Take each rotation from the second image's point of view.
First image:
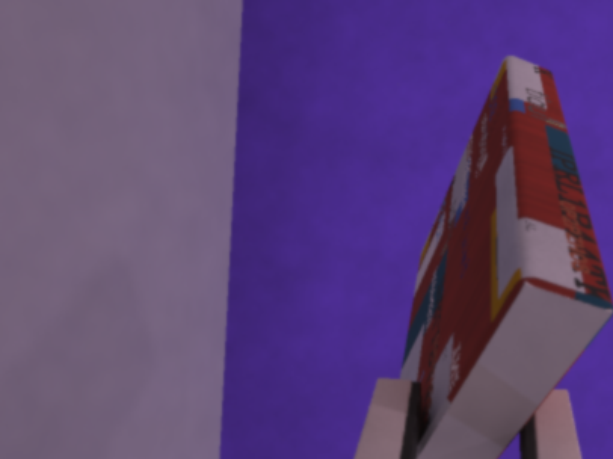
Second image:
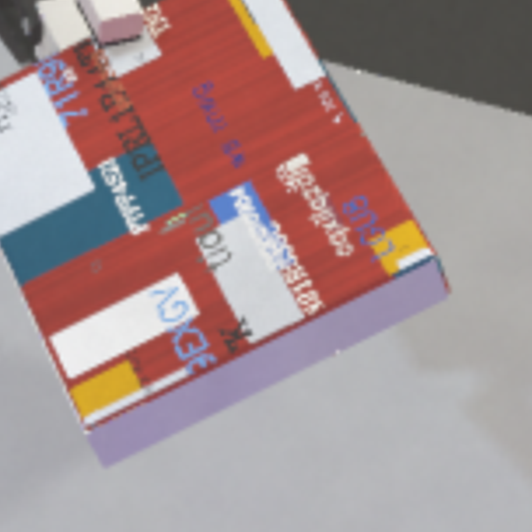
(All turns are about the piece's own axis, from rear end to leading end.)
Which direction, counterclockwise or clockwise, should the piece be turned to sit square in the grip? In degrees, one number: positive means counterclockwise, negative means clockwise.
-20

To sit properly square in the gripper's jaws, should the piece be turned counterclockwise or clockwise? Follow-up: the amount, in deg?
clockwise, 20°
